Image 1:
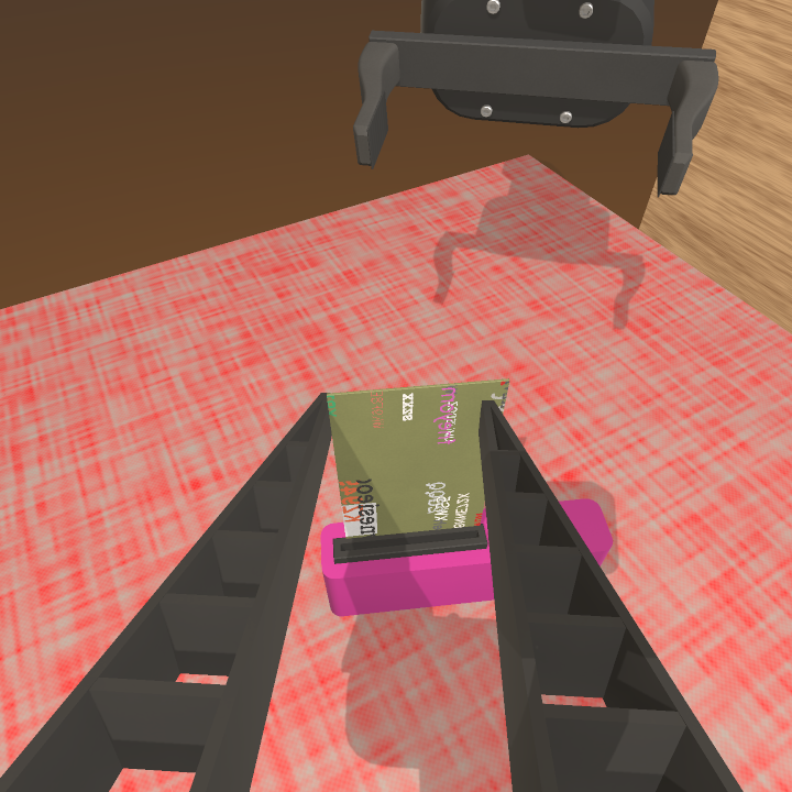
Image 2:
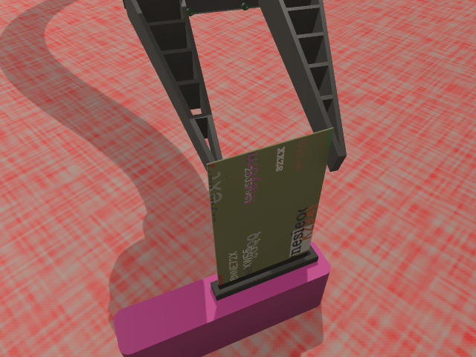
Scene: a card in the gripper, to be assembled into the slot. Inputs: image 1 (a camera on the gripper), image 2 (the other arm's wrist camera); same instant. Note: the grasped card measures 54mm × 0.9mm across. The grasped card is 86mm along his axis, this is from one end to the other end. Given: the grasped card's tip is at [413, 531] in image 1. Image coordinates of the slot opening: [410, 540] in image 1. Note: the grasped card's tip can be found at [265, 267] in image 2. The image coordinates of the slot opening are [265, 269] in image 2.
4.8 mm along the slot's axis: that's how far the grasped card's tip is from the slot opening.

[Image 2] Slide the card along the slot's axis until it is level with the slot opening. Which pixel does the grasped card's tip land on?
[264, 272]
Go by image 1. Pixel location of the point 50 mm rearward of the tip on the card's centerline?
[416, 458]
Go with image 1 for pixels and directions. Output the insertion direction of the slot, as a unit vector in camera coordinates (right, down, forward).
[0.00, 0.66, 0.75]
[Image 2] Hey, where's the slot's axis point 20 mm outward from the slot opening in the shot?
[267, 248]
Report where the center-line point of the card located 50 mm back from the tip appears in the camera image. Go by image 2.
[269, 206]
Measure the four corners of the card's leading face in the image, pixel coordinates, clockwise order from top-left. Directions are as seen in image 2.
[220, 283], [305, 250], [306, 252], [221, 284]
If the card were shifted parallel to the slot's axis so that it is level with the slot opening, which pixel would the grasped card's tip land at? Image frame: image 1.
[413, 537]
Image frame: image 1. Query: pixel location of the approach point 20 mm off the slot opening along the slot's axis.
[410, 515]
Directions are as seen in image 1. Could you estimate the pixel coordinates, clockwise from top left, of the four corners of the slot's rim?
[340, 543], [477, 530], [479, 537], [340, 551]
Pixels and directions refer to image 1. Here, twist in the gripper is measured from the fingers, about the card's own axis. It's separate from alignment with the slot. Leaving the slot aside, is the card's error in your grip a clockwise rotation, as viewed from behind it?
No
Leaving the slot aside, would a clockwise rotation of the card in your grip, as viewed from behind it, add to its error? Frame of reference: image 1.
No
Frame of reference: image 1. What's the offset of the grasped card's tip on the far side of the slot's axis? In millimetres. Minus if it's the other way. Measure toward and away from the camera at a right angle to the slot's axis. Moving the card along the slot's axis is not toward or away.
2
